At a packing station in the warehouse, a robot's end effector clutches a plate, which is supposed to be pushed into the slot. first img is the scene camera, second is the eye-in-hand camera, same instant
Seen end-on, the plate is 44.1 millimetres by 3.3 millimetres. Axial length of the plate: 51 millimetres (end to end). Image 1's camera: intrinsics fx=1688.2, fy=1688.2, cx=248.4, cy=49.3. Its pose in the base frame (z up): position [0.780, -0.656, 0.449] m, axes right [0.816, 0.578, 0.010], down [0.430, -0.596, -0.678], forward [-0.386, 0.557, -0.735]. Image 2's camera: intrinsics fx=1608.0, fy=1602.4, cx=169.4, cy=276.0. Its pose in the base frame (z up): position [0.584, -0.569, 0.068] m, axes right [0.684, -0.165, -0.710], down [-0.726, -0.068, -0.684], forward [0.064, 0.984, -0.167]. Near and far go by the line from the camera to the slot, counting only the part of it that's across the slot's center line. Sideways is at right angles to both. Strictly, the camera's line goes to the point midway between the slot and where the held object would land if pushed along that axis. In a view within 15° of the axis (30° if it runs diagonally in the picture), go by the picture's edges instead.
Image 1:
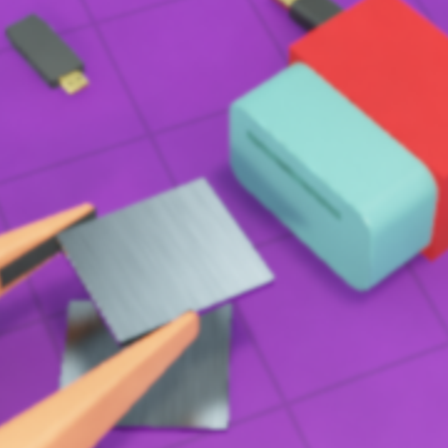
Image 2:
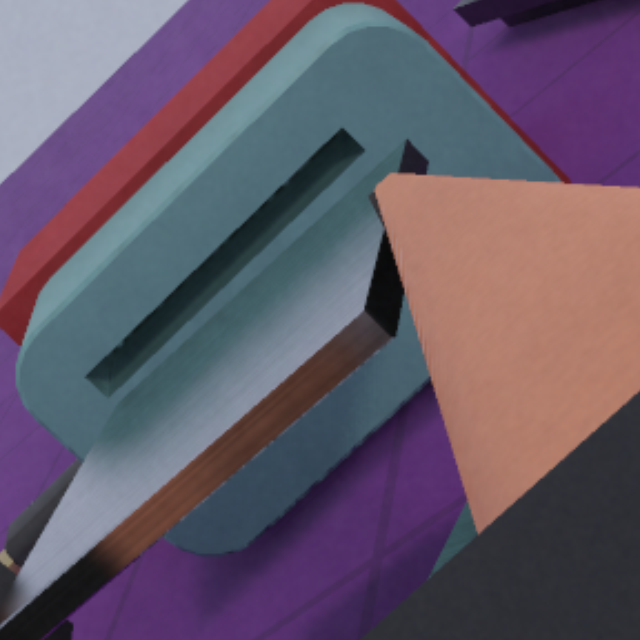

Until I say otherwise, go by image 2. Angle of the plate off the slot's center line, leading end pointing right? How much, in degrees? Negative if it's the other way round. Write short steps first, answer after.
Leading end at [266, 287]
50 mm back along its center line: [176, 494]
If it were straight, that would be at [300, 449]
The difference has a component of 123.3 px left
At about 12.98 px/mm, that's 123.3 / 12.98 = 9.5 mm
Its tail end leans asin(9.5 / 50) = 11° that way, so its leading end points right
=> 11

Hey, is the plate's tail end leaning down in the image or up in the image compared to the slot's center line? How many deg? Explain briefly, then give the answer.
Leading end at [266, 287]
50 mm back along its center line: [176, 494]
If it were straight, that would be at [300, 449]
The difference has a component of 50.7 px down in the image
At about 12.16 px/mm, that's 50.7 / 12.16 = 4.2 mm
Its tail end leans asin(4.2 / 50) = 5° that way, so its leading end points up in the image
=> 5 deg down

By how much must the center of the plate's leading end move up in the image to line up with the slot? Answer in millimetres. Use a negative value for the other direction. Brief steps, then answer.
Leading end at [266, 287], slot at [222, 265]
Gap along the axis ≈ 27.4 mm
Pushed straight in, it lands at [254, 231]
Its miss has a component of 33.9 px up in the image
Scale that way ≈ 7.86 px/mm
Offset = 33.9 / 7.86 = 4.3 mm
=> -4.3

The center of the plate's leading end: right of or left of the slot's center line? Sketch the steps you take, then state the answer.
Leading end at [266, 287], slot at [222, 265]
Gap along the axis ≈ 27.4 mm
Pushed straight in, it lands at [254, 231]
Its miss has a component of 31.7 px right
Scale that way ≈ 8.1 px/mm
Offset = 31.7 / 8.1 = 3.9 mm
=> Right

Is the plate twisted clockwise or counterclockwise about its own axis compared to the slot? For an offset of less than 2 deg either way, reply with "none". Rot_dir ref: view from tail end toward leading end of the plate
none
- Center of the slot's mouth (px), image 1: [292, 174]
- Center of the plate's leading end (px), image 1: [237, 230]
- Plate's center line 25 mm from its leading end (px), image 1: [165, 258]
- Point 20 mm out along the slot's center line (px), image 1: [244, 206]
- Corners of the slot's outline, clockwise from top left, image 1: [245, 128], [340, 213], [340, 221], [245, 136]
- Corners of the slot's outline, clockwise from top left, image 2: [84, 376], [342, 126], [366, 150], [108, 398]
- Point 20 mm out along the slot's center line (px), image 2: [227, 307]
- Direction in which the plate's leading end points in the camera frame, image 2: [0.20, -0.32, 0.93]
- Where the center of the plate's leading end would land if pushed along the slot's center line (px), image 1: [304, 184]

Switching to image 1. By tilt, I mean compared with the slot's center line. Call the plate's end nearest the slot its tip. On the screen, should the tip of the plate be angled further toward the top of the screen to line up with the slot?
Yes

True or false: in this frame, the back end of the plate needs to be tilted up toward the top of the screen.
False

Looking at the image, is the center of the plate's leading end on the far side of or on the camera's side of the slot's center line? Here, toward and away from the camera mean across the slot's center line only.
Camera's side
